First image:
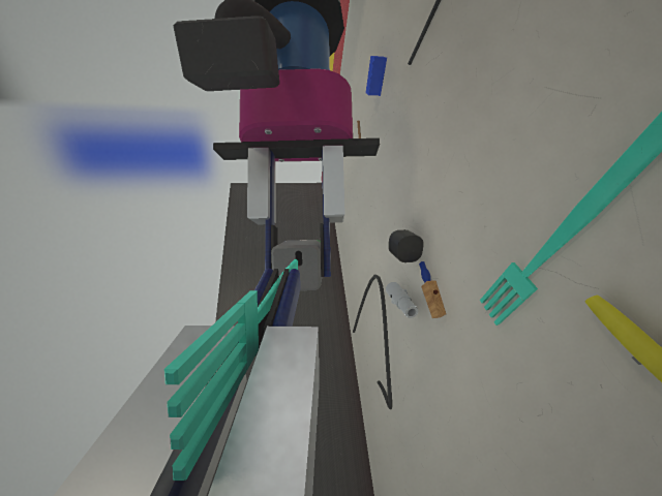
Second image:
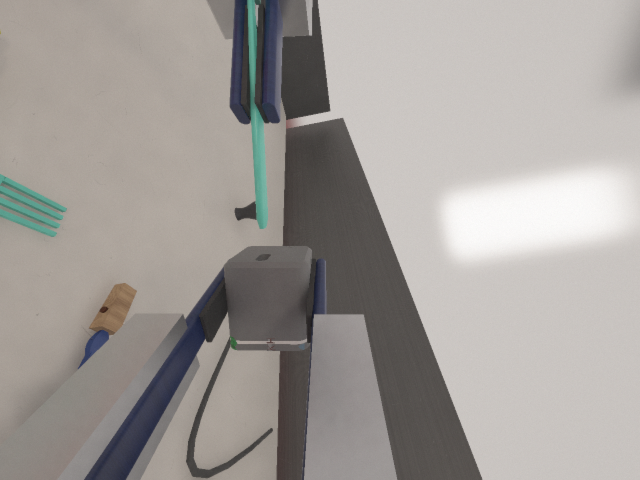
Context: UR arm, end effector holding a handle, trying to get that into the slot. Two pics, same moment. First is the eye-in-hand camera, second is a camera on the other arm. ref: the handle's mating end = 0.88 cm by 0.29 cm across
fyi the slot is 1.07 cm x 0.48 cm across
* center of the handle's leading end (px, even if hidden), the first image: [296, 265]
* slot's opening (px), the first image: [298, 258]
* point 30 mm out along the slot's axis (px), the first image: [291, 267]
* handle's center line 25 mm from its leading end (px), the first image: [289, 274]
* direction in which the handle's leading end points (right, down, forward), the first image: [0.01, -0.13, 0.99]
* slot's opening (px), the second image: [263, 257]
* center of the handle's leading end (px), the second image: [263, 228]
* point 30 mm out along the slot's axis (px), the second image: [259, 181]
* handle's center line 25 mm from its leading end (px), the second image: [259, 164]
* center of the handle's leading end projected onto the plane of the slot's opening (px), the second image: [264, 255]
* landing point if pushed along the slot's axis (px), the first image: [298, 261]
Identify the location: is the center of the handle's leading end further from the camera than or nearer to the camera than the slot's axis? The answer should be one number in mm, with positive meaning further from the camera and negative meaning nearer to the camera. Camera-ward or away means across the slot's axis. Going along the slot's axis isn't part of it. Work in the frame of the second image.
+2.2
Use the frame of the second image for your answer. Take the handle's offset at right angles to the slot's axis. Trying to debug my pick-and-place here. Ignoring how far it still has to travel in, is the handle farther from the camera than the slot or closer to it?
Farther
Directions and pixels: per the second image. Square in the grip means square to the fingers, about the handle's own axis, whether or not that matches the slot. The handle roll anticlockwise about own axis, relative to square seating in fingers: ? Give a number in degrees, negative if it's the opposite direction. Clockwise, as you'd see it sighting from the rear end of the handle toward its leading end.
0
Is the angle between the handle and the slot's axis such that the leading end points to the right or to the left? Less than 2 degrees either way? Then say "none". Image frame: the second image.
none
